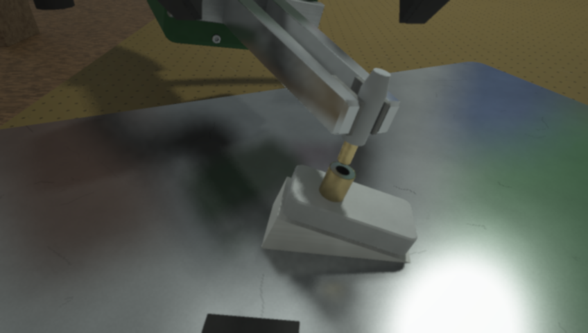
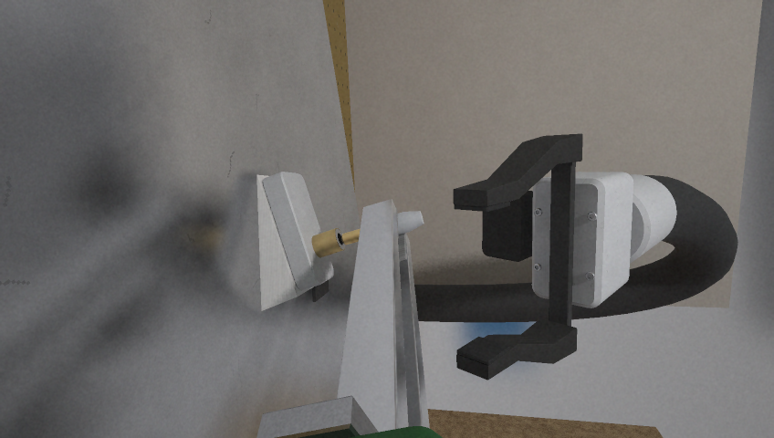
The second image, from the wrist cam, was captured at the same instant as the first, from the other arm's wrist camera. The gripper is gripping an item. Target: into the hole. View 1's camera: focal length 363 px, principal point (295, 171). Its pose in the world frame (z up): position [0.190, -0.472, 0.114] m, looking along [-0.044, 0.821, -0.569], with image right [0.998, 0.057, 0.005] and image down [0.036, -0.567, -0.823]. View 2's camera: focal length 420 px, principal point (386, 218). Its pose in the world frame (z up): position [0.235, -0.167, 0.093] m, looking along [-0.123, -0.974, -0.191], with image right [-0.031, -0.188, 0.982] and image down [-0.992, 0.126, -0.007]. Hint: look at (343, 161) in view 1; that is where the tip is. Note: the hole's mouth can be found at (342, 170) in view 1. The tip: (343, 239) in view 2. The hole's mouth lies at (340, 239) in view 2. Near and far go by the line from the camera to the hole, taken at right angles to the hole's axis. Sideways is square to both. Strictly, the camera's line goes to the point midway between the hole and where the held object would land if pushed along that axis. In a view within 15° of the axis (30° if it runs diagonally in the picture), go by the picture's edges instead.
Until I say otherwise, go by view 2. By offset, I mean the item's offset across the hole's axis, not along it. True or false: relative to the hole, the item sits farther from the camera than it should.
False

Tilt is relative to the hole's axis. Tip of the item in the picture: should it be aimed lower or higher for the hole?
lower

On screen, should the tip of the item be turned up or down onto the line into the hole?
down

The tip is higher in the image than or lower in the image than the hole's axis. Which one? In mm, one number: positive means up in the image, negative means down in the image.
-0.7
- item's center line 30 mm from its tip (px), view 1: (372, 93)
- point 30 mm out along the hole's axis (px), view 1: (375, 104)
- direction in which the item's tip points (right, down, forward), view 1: [-0.27, 0.77, 0.58]
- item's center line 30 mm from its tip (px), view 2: (404, 222)
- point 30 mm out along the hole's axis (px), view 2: (400, 219)
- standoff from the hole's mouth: 2.1 mm
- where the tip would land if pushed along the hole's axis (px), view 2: (338, 241)
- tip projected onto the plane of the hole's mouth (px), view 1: (341, 166)

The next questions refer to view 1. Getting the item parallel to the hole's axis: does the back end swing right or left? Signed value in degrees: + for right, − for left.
2
